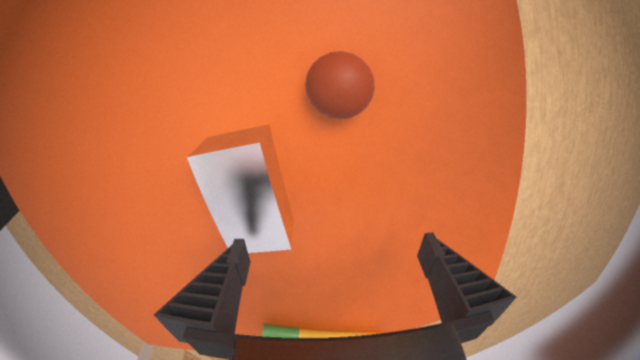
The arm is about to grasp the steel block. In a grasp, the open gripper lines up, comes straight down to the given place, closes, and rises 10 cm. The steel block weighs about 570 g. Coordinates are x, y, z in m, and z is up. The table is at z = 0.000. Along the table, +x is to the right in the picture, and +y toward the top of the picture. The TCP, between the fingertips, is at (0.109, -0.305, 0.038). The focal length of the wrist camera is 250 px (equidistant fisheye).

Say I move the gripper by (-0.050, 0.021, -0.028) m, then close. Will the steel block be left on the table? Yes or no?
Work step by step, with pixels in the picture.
Open fingertips: (178, 191) and (330, 189)
Their height above the table: 0.010 m
Way in: clear.
The fingers overlap it by 0.017 m from their tips.
Width at the pads: 0.041 m
Once gripped, the pads press on it about 10° from head-on.
Weight: about 570 g
Center of mass: (247, 193), 0.000 m horizontally from the middle of where it's gripped
The pads can hold that.
Answer: No
